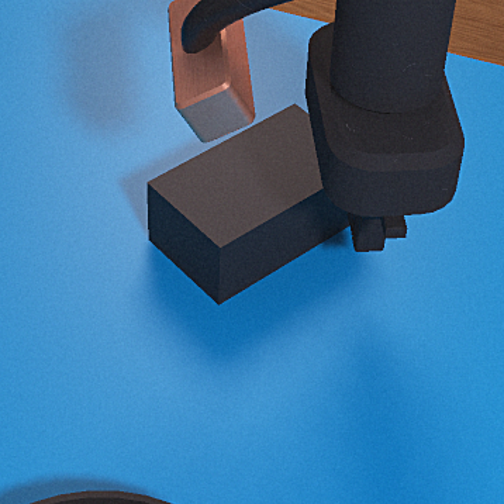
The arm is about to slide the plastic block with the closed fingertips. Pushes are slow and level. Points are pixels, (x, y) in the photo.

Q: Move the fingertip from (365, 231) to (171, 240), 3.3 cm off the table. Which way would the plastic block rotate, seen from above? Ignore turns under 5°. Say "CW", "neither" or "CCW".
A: CW
